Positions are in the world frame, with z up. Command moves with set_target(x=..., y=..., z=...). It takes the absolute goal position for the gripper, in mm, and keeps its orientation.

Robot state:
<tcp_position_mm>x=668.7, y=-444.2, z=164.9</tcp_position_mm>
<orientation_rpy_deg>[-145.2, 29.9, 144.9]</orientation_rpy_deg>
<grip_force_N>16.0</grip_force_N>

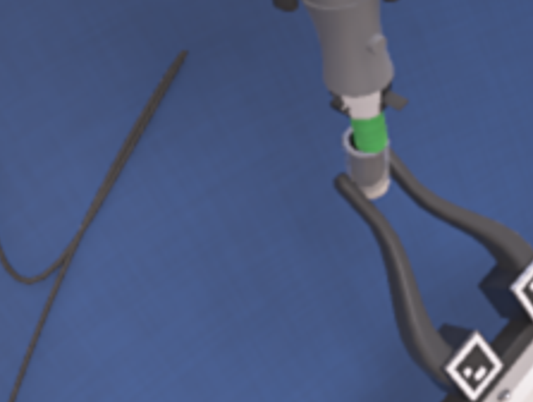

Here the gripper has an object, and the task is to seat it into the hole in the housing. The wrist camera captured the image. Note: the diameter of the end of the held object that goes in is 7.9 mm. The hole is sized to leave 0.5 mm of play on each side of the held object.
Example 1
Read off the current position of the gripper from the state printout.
x=668.7, y=-444.2, z=164.9
